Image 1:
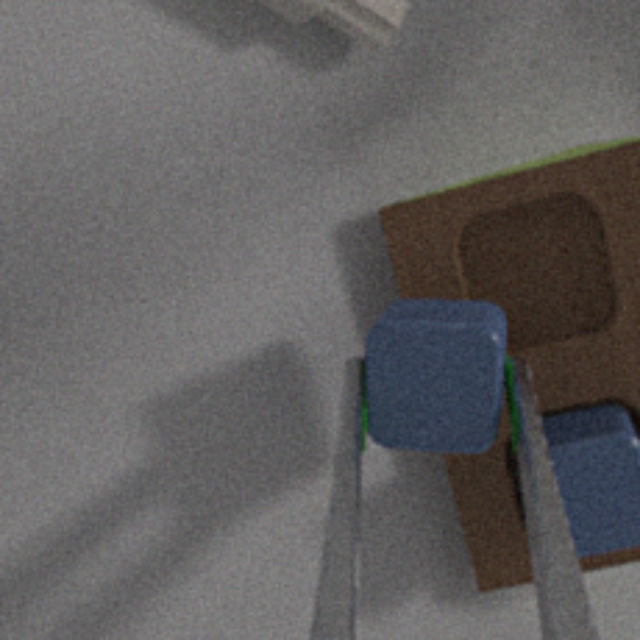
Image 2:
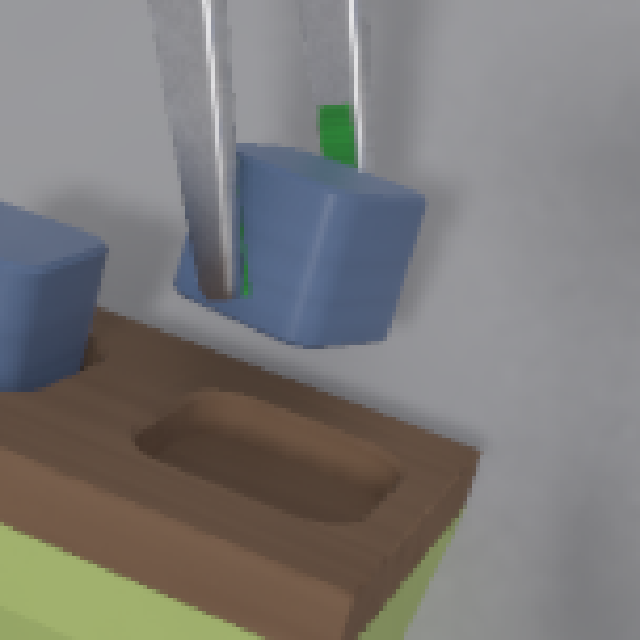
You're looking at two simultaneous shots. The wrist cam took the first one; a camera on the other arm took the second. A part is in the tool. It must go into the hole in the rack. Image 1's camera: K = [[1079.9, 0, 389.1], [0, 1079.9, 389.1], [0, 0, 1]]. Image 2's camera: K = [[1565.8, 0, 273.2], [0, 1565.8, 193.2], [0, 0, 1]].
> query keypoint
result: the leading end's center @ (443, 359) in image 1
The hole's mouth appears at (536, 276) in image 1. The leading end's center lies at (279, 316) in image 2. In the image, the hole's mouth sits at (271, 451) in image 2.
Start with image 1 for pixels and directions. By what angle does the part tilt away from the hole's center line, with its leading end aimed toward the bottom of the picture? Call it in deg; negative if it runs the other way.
-1
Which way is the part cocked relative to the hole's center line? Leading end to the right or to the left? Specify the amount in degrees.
4° right
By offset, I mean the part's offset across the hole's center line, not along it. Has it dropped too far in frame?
Yes
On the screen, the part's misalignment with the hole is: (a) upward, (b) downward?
(b) downward
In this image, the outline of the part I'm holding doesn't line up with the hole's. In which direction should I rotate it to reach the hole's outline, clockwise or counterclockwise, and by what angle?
Counterclockwise, 15°.
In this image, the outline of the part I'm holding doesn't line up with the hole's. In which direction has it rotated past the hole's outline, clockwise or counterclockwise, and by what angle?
Clockwise, 15°.
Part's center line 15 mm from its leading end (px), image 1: (434, 380)
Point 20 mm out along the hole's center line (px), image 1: (541, 294)
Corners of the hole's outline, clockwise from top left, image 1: (449, 223), (593, 187), (623, 327), (483, 360)
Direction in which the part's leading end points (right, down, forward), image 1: [0.16, -0.28, 0.95]
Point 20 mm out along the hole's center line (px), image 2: (313, 296)
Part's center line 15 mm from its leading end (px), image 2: (310, 208)
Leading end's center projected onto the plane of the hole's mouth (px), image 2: (261, 383)
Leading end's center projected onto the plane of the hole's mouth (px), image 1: (446, 347)
